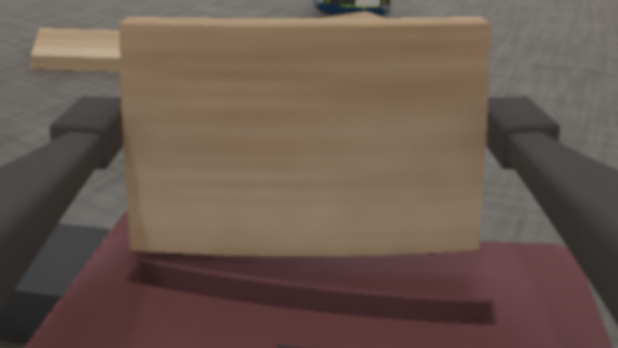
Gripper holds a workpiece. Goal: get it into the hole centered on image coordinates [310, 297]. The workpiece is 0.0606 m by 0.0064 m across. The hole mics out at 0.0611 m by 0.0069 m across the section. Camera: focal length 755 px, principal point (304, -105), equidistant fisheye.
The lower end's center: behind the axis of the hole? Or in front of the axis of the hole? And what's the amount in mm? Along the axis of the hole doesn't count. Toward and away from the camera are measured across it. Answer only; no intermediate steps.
Behind, 9.9 mm
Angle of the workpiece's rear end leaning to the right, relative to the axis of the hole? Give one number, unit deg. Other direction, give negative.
-4
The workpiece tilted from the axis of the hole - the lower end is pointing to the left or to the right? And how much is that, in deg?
Right, 4°
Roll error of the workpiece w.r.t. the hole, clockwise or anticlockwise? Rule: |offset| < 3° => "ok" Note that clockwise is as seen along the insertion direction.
Anticlockwise
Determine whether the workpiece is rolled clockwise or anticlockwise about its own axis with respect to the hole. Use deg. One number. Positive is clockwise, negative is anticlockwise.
-7
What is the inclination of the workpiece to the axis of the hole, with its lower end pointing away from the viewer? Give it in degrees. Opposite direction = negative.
-5
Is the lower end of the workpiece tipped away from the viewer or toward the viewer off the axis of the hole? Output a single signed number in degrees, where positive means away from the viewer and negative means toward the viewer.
-5
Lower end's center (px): (304, 248)
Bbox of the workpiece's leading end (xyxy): [130, 235, 478, 250]
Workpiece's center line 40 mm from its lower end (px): (304, 28)
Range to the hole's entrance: 13.1 cm
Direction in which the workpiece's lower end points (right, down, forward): [0.00, 1.00, 0.00]
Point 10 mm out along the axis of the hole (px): (315, 248)
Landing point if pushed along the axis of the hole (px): (303, 265)
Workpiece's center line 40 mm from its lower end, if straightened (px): (321, 34)
